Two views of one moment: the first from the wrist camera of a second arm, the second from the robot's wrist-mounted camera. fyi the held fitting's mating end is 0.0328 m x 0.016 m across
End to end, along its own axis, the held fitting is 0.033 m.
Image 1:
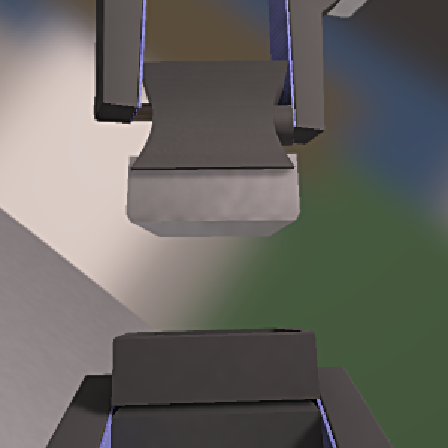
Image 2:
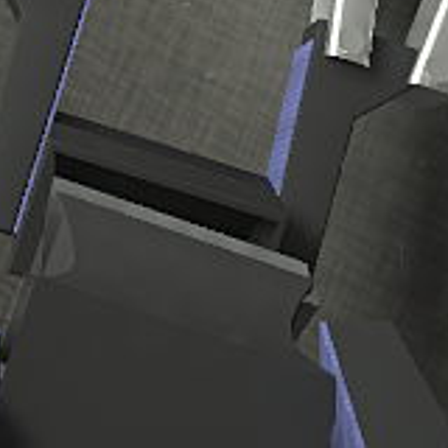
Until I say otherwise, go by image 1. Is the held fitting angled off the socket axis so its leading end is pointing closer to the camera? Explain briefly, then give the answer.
If it were straight, the held fitting would be seen about 96° from end-on
It's seen about 102° from end-on
Its rear end leans 102 - 96 = 6° farther from the camera, so its leading end points closer to the camera
=> Yes
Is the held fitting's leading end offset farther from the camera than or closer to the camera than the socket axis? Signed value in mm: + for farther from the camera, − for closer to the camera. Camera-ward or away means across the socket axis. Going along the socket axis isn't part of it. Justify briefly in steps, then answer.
Image 1: leading end at [213, 229], socket at [214, 331]
Image 2: leading end at [158, 277], socket at [149, 244]
Let g be the gap along the axis, d the offset away from image 1's camera, and s the offset to the right in image 1
s ≈ 0.3 mm
In image 1 it looks 19.0 mm out along the axis: 1.0 g + 0.04 d = 19.0
In image 2 it looks 3.9 mm out along the axis: 0.29 g + 0.85 d - 0.44 s = 3.9
Solving: g = 19.1 mm, d = -1.8 mm
=> -1.8
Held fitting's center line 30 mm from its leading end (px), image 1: [213, 92]
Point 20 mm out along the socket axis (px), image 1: [212, 225]
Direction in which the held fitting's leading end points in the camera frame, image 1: [0.01, 0.91, -0.42]
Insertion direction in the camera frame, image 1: [0.03, 0.95, -0.32]
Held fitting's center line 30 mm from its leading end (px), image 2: [160, 408]
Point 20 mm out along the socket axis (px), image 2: [157, 294]
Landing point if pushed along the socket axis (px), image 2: [151, 231]
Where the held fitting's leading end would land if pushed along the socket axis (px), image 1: [216, 332]
